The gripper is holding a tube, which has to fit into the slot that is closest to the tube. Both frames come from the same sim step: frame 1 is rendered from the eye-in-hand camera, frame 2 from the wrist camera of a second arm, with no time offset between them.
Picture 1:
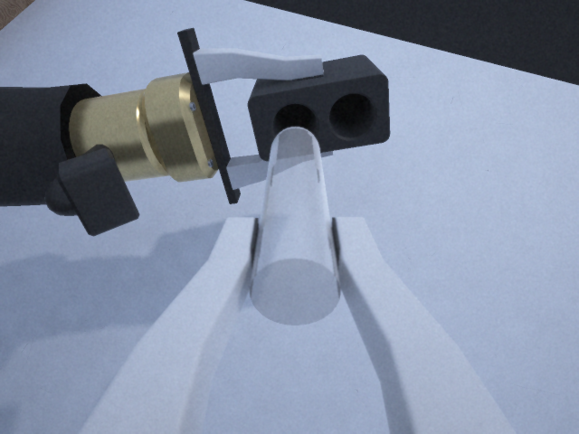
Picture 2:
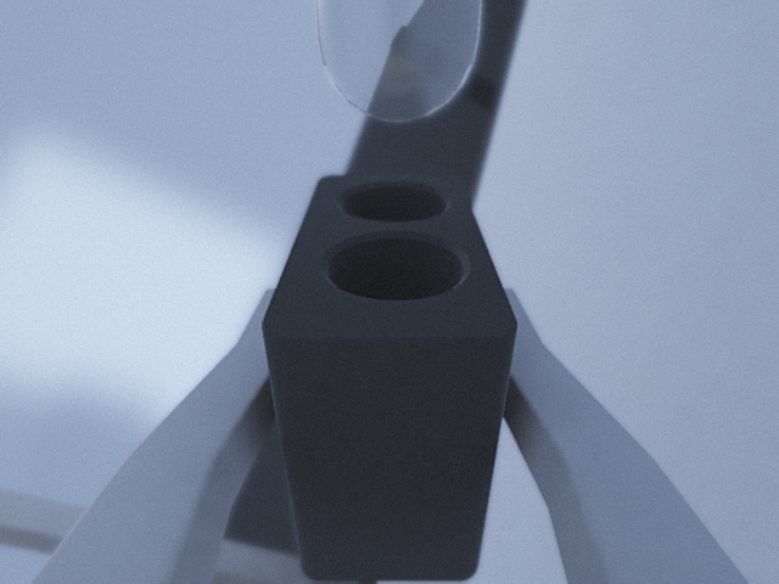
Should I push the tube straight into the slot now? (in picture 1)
Yes. It's lined up and straight, so push it straight in.
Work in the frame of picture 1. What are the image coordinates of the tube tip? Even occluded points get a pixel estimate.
[295, 143]
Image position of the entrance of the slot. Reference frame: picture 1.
[295, 126]
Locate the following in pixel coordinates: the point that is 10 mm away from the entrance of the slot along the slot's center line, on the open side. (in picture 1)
[295, 133]
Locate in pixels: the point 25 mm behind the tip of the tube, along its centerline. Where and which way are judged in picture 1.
[295, 164]
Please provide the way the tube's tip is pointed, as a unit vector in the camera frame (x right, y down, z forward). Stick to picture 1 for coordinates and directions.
[0.01, -0.53, 0.85]
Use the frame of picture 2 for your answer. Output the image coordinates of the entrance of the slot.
[395, 261]
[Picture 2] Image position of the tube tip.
[397, 119]
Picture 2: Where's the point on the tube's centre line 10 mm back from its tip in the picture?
[397, 45]
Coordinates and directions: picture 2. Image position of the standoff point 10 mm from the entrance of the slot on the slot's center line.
[395, 207]
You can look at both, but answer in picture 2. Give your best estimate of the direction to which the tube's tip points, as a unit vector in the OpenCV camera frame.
[0.00, 0.86, 0.51]
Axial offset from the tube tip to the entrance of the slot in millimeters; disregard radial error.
24 mm
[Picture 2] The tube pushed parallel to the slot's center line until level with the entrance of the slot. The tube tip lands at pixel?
[396, 261]
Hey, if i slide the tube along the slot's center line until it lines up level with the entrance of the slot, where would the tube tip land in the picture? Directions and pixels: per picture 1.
[295, 127]
